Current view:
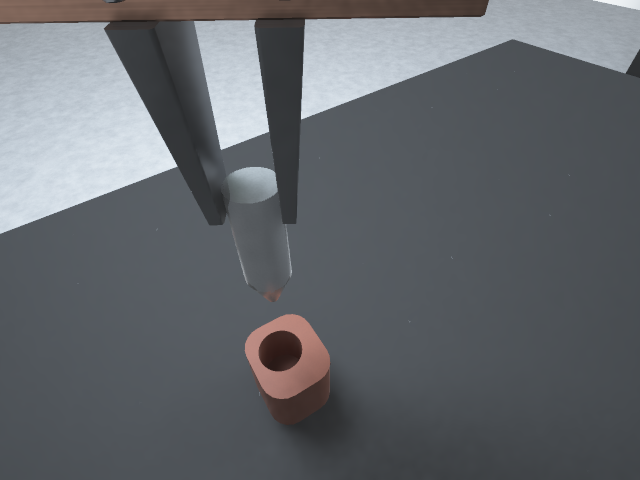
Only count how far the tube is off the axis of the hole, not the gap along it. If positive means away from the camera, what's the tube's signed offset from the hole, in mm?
+6 mm
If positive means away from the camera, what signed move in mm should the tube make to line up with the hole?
-6 mm
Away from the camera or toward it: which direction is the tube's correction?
Toward the camera.
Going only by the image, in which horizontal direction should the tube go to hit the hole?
Leftward
